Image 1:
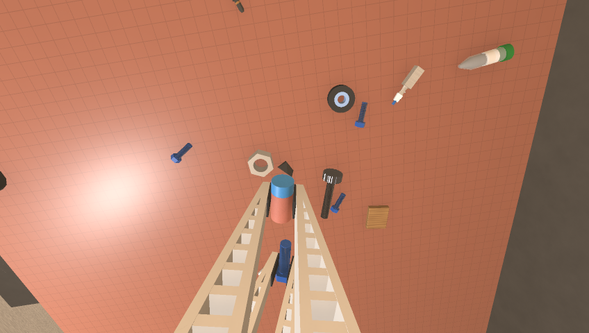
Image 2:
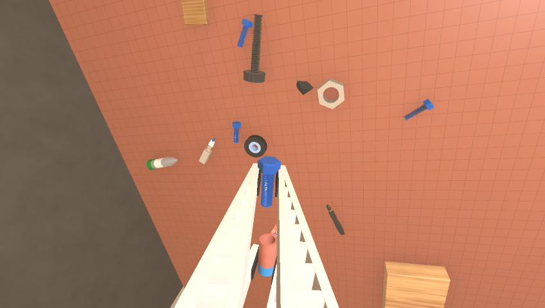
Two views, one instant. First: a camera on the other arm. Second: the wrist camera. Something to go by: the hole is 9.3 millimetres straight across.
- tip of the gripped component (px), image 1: (285, 243)
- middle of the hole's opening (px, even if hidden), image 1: (281, 216)
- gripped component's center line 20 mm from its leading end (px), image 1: (284, 263)
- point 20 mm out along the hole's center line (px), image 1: (280, 238)
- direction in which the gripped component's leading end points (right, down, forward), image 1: [0.08, -0.88, -0.47]
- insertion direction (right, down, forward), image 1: [0.06, -0.85, -0.53]
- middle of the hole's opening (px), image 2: (268, 239)
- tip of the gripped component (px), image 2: (266, 204)
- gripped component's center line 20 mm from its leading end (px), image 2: (268, 178)
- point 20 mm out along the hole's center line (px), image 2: (270, 215)
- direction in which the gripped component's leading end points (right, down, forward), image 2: [-0.07, 0.91, 0.41]
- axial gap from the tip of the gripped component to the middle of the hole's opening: 27.0 mm
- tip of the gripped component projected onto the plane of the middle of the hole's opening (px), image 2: (264, 236)
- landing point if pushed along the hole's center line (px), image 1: (287, 213)
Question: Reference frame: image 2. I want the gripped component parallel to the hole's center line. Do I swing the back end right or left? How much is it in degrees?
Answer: 0°
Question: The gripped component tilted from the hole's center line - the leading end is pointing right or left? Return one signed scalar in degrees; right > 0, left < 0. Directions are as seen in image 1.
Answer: 1
